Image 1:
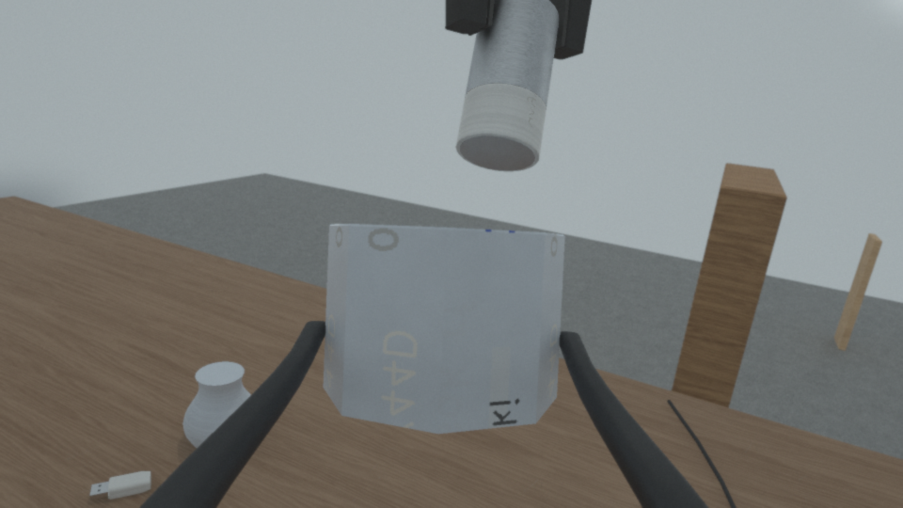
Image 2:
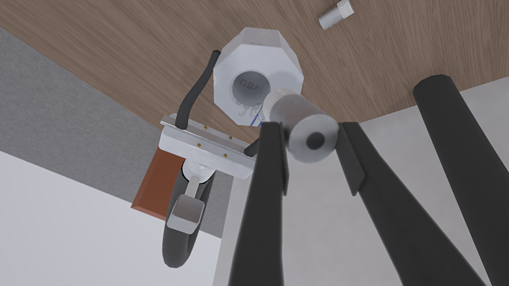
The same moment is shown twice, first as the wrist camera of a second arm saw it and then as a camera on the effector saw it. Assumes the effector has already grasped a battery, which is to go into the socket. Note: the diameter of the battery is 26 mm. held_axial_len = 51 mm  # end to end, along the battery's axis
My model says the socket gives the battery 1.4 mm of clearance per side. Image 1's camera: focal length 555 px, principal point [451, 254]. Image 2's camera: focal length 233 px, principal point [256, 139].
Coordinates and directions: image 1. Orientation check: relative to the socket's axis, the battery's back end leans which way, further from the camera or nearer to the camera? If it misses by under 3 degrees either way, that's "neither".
Further

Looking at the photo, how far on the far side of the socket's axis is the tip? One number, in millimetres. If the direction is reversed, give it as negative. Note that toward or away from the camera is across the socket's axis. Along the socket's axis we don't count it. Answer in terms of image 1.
11.0

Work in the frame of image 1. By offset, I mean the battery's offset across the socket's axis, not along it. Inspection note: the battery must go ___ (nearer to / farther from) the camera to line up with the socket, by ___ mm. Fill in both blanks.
Nearer to, 11.0 mm

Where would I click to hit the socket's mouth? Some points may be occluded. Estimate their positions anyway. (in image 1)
[434, 228]

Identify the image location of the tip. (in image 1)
[497, 154]

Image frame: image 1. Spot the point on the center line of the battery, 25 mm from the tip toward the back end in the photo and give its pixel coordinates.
[508, 83]

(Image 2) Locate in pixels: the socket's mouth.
[251, 90]

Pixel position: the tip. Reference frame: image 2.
[281, 106]

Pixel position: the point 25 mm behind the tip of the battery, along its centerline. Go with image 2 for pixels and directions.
[295, 120]

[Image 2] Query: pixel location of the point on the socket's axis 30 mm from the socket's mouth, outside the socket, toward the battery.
[249, 112]

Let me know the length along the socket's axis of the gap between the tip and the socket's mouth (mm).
23.8

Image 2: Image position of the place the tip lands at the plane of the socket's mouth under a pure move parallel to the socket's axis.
[279, 90]

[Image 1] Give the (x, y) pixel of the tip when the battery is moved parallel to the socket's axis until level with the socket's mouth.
[493, 231]

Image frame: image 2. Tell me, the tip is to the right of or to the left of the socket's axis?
Right

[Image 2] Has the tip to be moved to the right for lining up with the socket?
No
